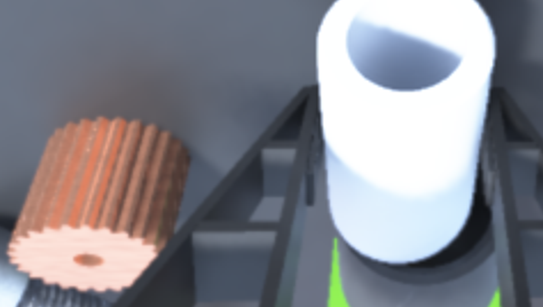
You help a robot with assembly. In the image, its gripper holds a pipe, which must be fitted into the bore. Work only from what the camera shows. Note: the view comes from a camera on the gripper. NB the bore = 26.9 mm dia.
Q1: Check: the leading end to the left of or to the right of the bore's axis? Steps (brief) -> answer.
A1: Leading end at (401, 189), bore at (425, 191)
Gap along the axis ≈ 0.4 mm
Pushed straight in, it lands at (401, 190)
Its miss has a component of 23.9 px to the left
Scale that way ≈ 5.31 px/mm
Offset = 23.9 / 5.31 = 4.5 mm
Answer: left
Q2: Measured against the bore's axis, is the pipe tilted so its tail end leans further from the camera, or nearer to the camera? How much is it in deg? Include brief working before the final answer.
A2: Leading end at (401, 189)
30 mm back along its center line: (404, 103)
If it were straight, that would be at (403, 101)
The difference has a component of 2.6 px nearer to the camera
At about 5.33 px/mm, that's 2.6 / 5.33 = 0.5 mm
Its tail end leans asin(0.5 / 30) = 1° that way, so its leading end points further from the camera
Answer: 1° nearer
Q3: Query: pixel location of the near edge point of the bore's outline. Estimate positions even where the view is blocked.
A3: (422, 264)
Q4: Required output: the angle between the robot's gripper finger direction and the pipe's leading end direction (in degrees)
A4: 67
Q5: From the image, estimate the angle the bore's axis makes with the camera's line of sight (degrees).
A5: 27
